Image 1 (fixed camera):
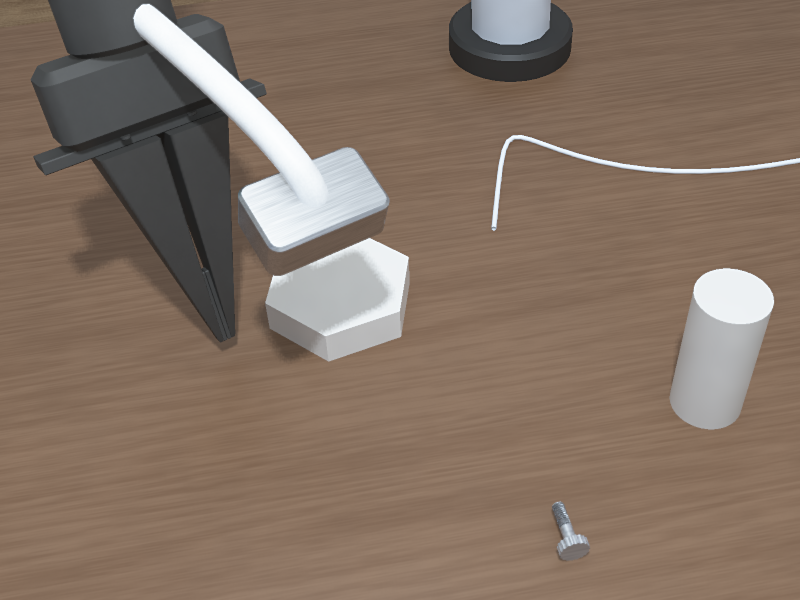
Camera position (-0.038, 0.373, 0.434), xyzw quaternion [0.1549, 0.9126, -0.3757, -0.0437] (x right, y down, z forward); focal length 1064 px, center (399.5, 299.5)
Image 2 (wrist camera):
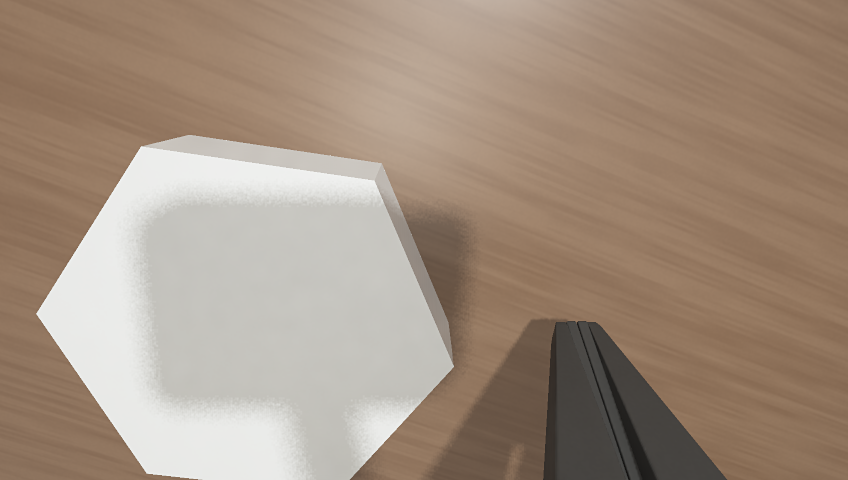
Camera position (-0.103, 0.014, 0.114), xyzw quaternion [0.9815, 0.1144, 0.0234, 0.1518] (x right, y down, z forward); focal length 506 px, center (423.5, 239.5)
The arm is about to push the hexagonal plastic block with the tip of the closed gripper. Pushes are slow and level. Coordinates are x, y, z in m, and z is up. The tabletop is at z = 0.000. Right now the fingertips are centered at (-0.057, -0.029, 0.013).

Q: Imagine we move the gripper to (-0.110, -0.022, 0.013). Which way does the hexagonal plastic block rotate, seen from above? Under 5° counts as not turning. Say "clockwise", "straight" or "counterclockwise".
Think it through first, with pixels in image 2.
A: The push goes from (573, 329) to (344, 248).
In image 2, it goes mostly left.
The center of mass is at (264, 318). Projected to the push's height, it's at (260, 324).
The push's line passes above the center of mass.
Pushing left, above the center of mass, turns it counterclockwise.
Answer: counterclockwise
